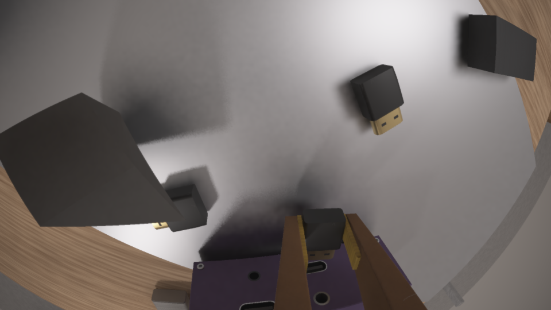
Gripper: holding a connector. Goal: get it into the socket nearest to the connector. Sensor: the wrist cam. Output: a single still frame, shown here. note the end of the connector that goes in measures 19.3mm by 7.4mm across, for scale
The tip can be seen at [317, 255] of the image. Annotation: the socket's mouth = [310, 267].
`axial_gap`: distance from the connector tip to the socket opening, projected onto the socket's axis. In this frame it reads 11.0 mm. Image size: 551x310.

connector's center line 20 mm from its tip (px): [321, 231]
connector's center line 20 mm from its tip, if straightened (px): [321, 232]
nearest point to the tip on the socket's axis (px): [312, 256]
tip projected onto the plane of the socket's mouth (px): [316, 266]
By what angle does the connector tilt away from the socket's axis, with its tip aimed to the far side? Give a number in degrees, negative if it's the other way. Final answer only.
-1
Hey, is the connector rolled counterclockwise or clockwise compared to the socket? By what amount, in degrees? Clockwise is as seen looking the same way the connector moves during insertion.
9° clockwise
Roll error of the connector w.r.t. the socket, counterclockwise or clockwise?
clockwise
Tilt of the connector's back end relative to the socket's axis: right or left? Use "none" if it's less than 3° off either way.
none
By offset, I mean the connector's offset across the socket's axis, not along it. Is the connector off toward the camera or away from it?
away
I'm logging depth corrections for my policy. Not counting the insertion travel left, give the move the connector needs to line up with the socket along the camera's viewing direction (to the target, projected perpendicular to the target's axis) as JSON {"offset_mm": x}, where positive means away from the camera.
{"offset_mm": -1.3}
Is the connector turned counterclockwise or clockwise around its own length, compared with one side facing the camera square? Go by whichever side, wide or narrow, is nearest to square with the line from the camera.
counterclockwise
